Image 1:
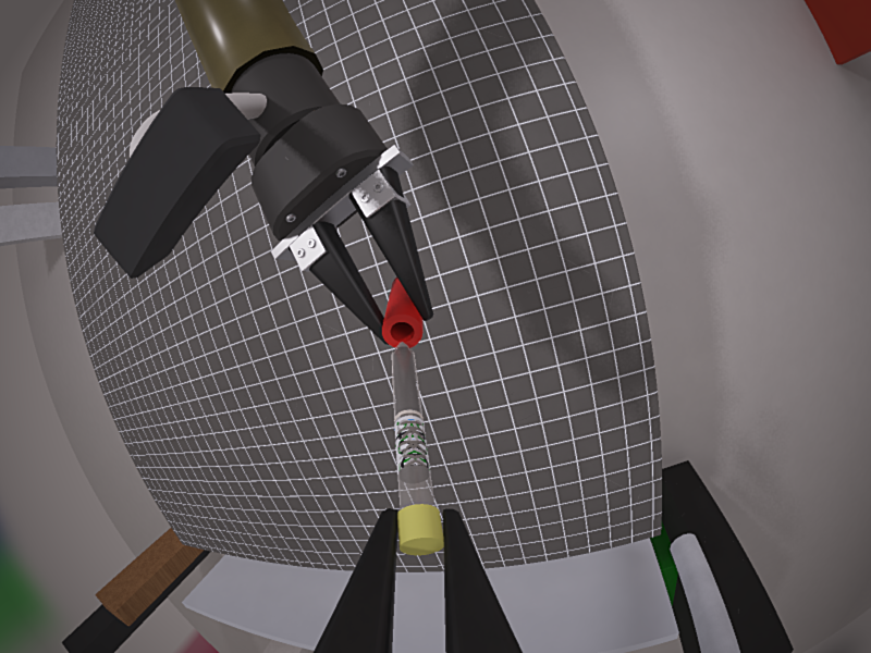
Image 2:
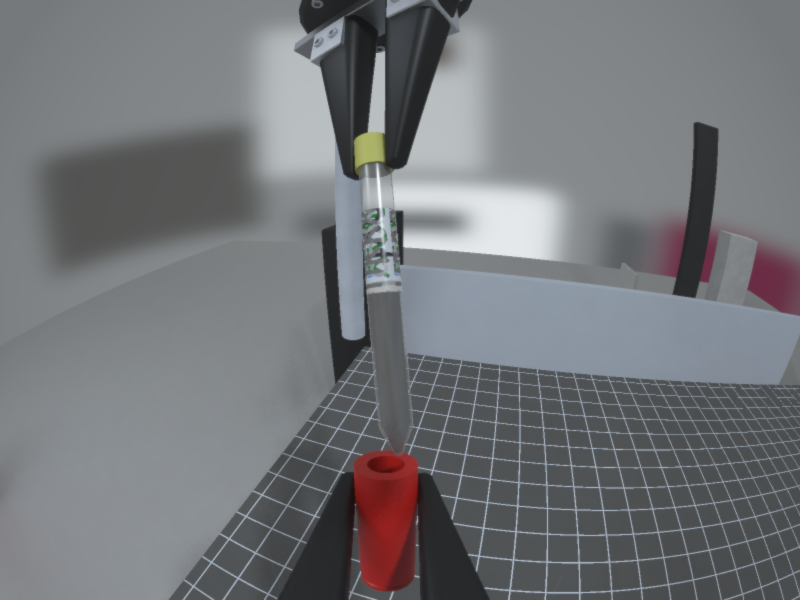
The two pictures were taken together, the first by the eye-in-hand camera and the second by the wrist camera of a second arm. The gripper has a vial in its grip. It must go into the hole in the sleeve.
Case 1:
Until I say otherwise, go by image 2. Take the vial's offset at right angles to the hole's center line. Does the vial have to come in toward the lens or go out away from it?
in
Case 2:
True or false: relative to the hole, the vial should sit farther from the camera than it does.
False
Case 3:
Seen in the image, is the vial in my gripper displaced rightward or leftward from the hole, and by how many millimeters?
Rightward, 3.7 mm
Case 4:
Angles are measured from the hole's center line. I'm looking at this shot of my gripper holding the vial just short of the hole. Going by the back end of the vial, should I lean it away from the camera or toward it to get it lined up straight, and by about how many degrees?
Toward the camera, 4°
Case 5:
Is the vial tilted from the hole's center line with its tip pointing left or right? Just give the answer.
Right
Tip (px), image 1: [402, 344]
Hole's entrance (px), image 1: [402, 332]
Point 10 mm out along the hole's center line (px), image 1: [400, 344]
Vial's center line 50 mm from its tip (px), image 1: [409, 425]
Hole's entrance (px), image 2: [385, 464]
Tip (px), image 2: [398, 454]
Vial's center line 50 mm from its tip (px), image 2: [383, 283]
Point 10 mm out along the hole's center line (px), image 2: [385, 432]
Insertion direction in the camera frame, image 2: [0.00, 1.00, 0.01]
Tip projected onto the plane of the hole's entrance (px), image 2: [398, 457]
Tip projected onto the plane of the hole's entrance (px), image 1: [402, 342]
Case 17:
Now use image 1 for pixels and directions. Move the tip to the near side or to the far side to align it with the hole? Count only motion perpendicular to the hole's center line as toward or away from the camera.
Near side
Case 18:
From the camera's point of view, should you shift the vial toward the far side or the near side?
The near side
